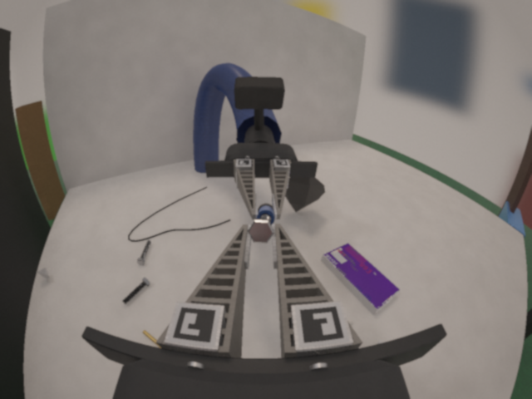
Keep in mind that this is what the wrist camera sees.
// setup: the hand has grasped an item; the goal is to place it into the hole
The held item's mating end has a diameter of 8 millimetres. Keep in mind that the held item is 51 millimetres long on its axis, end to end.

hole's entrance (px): (265, 218)
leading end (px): (265, 219)
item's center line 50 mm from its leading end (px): (260, 231)
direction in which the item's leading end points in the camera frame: [0.03, -0.03, 1.00]
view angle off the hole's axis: 9°
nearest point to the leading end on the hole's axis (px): (265, 219)
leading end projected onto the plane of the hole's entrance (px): (265, 218)
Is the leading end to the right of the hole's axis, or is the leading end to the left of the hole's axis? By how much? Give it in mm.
right, 0.1 mm
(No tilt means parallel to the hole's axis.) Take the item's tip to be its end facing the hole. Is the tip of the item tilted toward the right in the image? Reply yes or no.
yes
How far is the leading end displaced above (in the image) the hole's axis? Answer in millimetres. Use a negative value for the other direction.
-0.1
